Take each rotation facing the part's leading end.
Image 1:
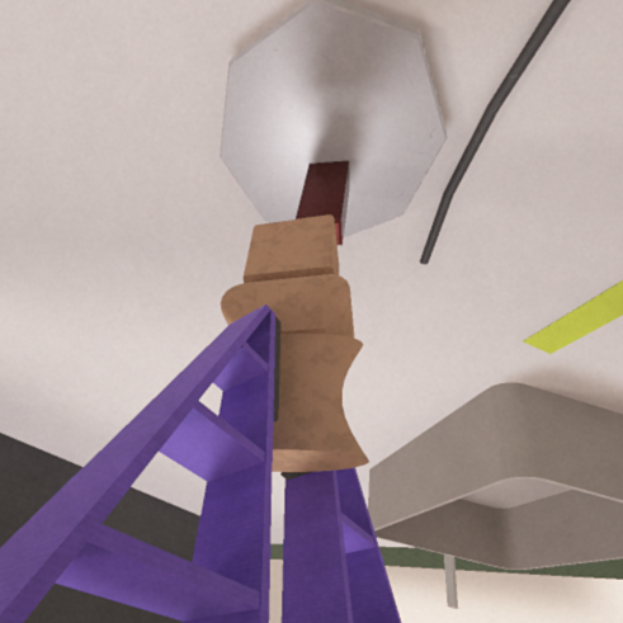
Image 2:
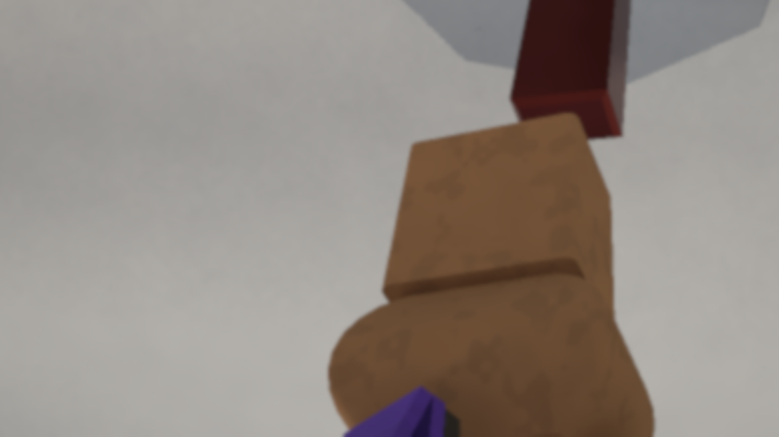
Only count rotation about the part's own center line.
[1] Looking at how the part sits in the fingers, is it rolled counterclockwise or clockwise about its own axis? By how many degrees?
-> counterclockwise, 23°
